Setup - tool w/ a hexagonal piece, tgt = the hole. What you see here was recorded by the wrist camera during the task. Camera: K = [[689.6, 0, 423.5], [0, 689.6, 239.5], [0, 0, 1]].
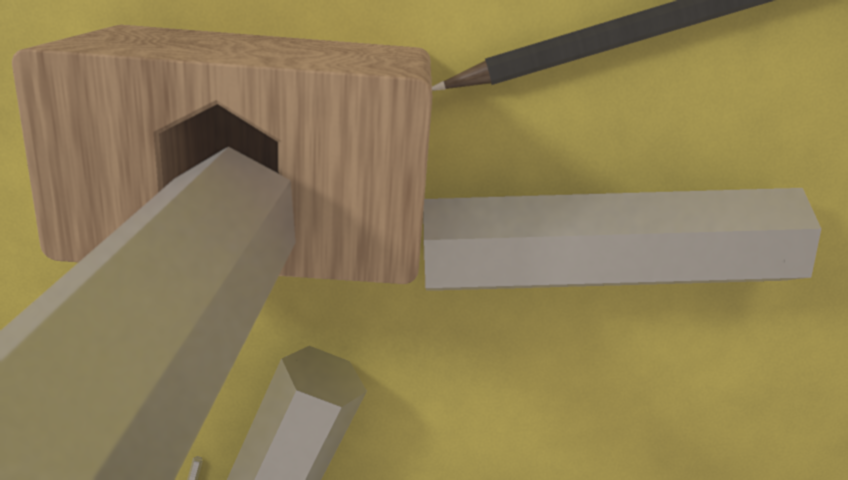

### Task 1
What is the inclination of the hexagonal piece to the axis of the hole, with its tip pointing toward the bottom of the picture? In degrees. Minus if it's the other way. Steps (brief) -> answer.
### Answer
Tip at [235, 211]
50 mm back along its center line: [157, 311]
If it were straight, that would be at [166, 308]
The difference has a component of 2.9 px toward the bottom of the picture
At about 4.92 px/mm, that's 2.9 / 4.92 = 0.6 mm
Its rear end leans asin(0.6 / 50) = 1° that way, so its tip points toward the top of the picture
Answer: -1
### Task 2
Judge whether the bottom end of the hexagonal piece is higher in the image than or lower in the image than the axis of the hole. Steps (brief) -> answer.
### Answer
Tip at [235, 211], hole at [219, 171]
Gap along the axis ≈ 6.9 mm
Pushed straight in, it lands at [242, 201]
Its miss has a component of 30.3 px toward the bottom of the picture
Scale that way ≈ 3.75 px/mm
Offset = 30.3 / 3.75 = 8.1 mm
Answer: Lower
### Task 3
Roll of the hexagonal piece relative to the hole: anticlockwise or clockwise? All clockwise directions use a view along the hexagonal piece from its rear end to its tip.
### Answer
Anticlockwise
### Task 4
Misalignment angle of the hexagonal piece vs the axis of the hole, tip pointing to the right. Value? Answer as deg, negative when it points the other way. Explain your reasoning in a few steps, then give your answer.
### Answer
Tip at [235, 211]
50 mm back along its center line: [157, 311]
If it were straight, that would be at [166, 308]
The difference has a component of 10.0 px to the left
At about 5.5 px/mm, that's 10.0 / 5.5 = 1.8 mm
Its rear end leans asin(1.8 / 50) = 2° that way, so its tip points to the right
Answer: 2
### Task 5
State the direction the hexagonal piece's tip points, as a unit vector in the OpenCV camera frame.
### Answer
[0.04, -0.40, 0.91]
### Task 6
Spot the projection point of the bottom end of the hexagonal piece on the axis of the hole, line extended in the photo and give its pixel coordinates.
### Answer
[211, 180]
